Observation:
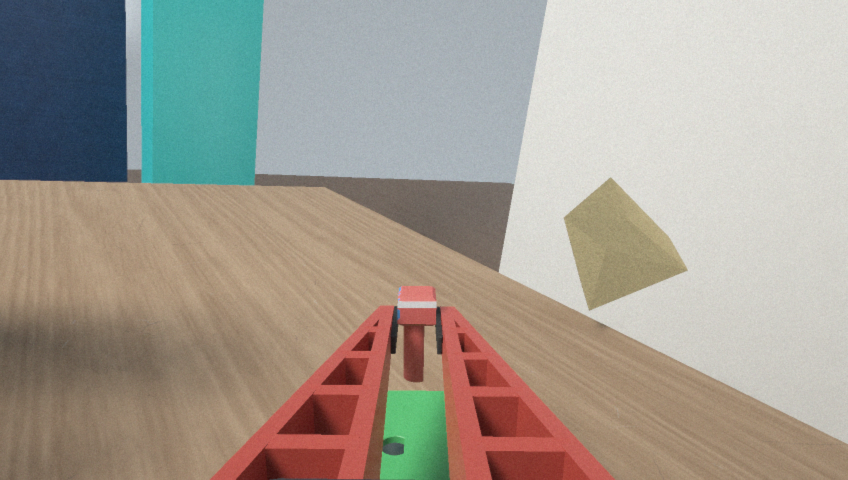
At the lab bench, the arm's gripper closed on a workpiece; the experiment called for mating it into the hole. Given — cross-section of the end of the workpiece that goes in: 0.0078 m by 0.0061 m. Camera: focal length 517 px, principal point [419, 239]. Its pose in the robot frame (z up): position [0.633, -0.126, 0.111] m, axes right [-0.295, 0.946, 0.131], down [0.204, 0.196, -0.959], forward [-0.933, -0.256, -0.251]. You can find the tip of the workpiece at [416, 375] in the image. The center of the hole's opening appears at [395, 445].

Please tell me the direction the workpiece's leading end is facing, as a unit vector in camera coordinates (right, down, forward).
[-0.01, 0.97, 0.25]
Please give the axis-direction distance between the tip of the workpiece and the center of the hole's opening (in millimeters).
18.8
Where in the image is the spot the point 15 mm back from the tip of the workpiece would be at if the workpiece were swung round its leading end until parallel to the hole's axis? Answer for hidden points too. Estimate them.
[416, 330]
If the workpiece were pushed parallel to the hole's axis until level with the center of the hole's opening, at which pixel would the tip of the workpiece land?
[415, 429]
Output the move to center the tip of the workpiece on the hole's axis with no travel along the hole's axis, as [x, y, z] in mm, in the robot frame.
[9.1, -3.5, -0.7]
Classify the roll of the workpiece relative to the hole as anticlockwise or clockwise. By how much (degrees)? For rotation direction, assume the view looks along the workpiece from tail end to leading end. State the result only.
0°
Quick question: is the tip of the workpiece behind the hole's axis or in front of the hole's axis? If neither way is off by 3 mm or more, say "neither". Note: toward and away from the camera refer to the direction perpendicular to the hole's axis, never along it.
Behind
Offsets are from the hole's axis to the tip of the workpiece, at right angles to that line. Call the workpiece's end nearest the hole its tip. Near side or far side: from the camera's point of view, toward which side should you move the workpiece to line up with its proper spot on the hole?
Near side
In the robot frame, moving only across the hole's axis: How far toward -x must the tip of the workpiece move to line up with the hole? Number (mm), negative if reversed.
-9.1
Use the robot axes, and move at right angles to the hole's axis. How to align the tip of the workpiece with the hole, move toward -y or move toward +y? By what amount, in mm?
3.5 mm -y
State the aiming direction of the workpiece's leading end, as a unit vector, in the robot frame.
[-0.04, 0.11, -0.99]
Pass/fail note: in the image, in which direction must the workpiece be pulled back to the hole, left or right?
Left
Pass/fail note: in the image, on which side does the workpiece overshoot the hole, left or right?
Right
